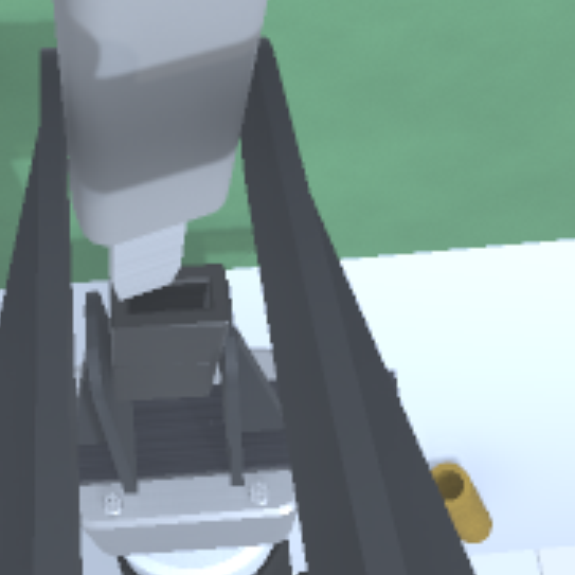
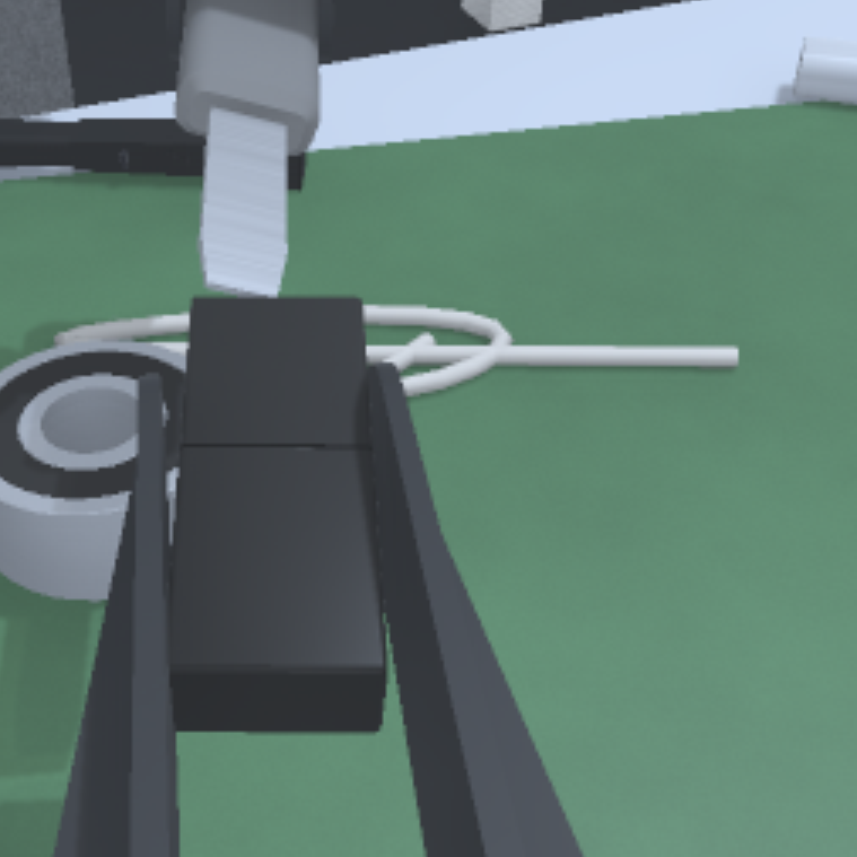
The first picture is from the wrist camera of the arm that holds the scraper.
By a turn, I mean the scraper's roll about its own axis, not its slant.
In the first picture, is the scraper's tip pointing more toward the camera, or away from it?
Away

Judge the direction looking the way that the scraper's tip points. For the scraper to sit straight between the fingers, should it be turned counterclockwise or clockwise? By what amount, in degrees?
Clockwise, 16 degrees

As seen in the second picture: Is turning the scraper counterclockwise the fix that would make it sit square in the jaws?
Yes

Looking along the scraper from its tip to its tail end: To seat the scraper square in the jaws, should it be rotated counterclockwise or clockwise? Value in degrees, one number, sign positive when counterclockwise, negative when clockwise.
16

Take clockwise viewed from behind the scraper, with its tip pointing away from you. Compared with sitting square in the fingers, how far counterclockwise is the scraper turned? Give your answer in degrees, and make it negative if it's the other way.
16
